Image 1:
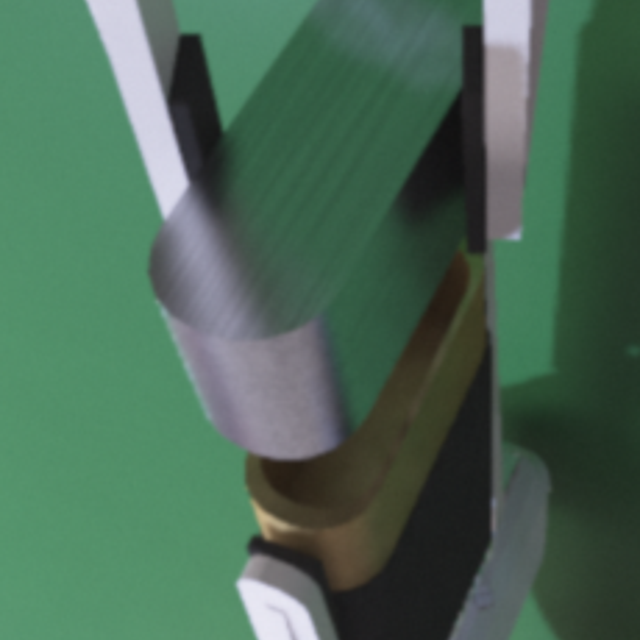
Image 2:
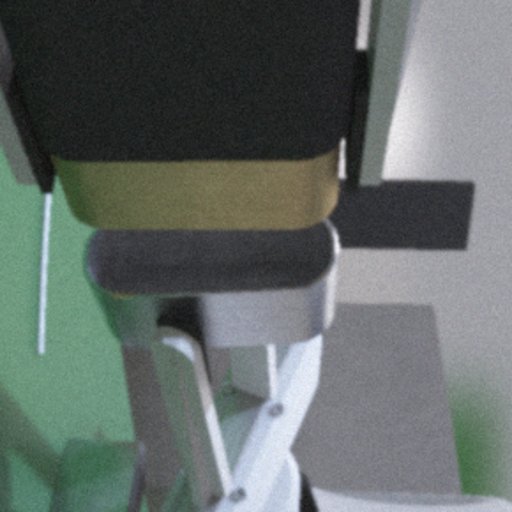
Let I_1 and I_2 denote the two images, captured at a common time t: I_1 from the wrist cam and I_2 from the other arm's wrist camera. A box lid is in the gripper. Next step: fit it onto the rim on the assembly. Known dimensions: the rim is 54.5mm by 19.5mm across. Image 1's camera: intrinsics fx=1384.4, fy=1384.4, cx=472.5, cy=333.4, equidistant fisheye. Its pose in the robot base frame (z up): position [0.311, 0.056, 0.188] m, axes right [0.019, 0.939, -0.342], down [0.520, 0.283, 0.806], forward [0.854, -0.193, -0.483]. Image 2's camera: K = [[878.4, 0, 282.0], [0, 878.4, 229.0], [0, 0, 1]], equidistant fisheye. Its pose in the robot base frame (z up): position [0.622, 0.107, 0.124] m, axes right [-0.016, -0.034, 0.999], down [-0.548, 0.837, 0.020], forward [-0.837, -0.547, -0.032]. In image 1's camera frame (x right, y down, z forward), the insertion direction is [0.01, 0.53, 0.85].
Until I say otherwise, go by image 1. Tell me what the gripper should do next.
Twist the box lid 2 deg counterclockwise, as seen from its back end. Then slide it straight on.
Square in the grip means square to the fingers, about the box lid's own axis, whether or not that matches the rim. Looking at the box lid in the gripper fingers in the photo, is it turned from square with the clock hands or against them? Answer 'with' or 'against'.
with
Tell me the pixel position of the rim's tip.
(368, 361)
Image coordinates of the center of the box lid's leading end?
(355, 268)
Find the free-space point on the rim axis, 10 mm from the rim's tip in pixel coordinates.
(362, 323)
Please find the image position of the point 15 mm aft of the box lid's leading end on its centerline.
(341, 197)
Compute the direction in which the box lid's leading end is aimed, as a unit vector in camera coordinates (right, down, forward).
[0.04, 0.52, 0.85]
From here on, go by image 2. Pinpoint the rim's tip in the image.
(200, 188)
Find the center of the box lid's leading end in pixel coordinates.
(208, 250)
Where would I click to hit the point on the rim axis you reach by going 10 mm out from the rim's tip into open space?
(204, 216)
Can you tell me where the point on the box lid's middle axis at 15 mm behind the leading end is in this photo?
(214, 282)
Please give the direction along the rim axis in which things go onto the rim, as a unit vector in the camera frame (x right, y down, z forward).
[0.00, -0.55, -0.84]
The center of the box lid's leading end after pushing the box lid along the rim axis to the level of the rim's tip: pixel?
(200, 188)
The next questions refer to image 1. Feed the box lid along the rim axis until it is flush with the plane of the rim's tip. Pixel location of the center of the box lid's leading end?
(369, 361)
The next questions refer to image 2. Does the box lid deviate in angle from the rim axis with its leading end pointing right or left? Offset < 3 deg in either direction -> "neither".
neither
